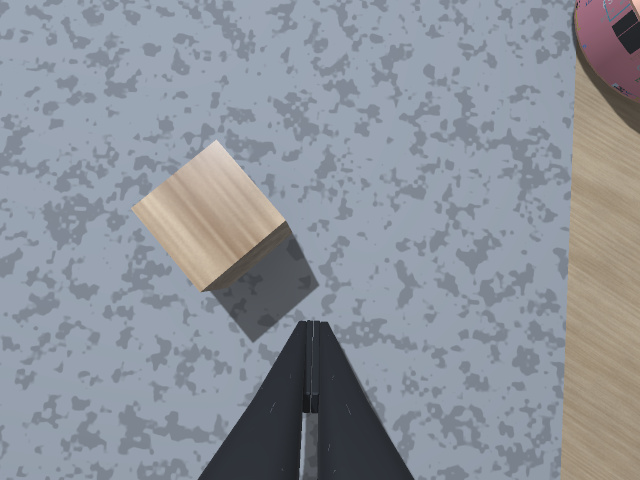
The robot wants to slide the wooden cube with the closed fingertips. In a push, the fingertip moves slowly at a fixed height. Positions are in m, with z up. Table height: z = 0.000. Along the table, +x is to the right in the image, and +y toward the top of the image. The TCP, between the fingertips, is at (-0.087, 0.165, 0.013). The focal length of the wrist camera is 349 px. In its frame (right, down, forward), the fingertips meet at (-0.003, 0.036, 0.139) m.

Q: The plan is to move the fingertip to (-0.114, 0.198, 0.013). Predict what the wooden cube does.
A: It slides along with almost no turn.

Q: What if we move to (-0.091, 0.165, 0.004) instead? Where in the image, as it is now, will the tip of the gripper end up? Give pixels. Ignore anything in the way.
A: (304, 324)

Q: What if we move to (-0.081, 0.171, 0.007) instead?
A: (328, 312)
